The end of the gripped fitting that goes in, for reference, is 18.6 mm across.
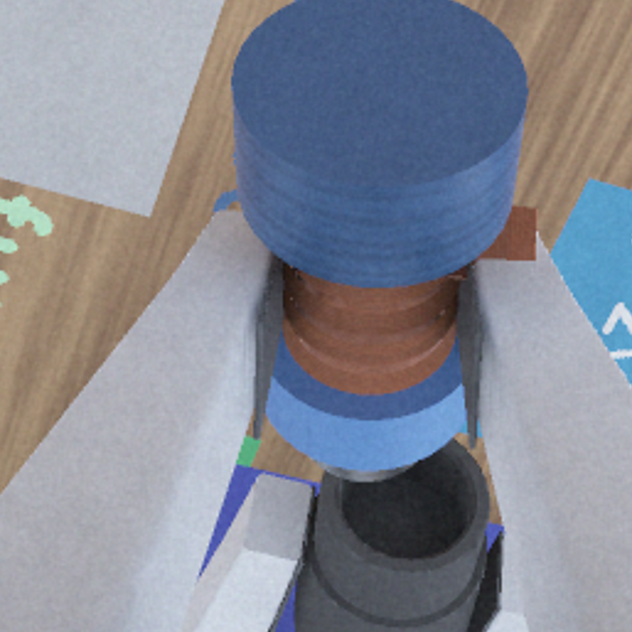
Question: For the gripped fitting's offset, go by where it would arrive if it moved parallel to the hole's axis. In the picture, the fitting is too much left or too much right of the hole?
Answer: Too much left

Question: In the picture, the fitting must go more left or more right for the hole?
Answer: More right

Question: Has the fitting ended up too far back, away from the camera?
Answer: No

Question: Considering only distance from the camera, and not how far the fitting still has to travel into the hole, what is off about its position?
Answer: It is too close to the camera

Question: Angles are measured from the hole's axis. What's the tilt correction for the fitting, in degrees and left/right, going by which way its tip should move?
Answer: 4° left

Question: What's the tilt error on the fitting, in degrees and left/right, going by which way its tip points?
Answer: 4° right

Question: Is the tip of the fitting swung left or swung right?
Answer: It's swung right.
